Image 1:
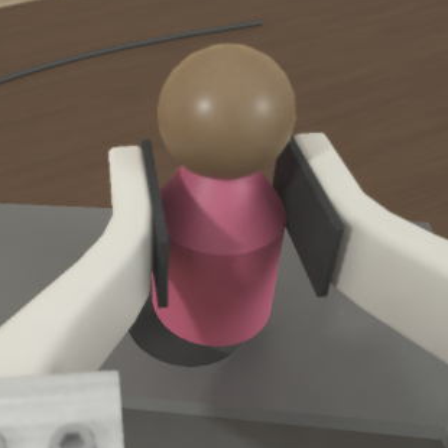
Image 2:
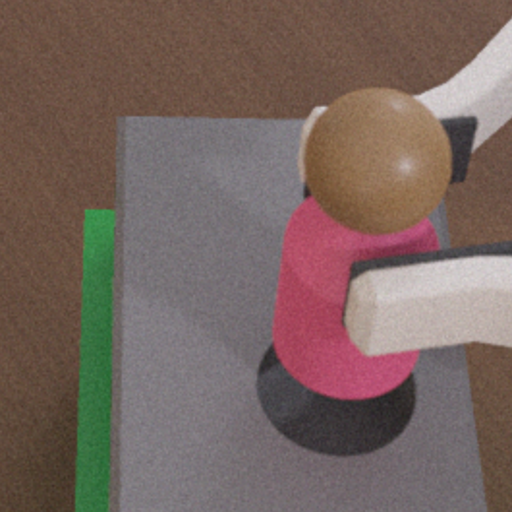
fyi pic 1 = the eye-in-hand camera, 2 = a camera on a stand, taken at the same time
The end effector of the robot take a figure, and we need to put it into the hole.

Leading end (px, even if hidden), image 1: [210, 300]
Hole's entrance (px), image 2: [336, 386]
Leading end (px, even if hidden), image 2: [345, 338]
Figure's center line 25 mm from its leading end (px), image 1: [218, 201]
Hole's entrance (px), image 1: [185, 314]
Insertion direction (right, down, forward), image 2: [-0.04, 0.68, 0.73]

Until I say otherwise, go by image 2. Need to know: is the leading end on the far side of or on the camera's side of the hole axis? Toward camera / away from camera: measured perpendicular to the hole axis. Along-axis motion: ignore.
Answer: Far side

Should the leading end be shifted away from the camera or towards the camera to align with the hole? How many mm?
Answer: 4.8 mm towards
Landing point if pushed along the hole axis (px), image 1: [208, 320]
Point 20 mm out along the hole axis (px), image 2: [350, 310]
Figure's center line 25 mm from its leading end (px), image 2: [363, 238]
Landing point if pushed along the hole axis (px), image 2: [341, 361]
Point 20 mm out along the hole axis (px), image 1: [188, 243]

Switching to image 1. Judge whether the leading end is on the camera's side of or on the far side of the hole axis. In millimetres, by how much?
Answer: 1.0 mm to the camera's side
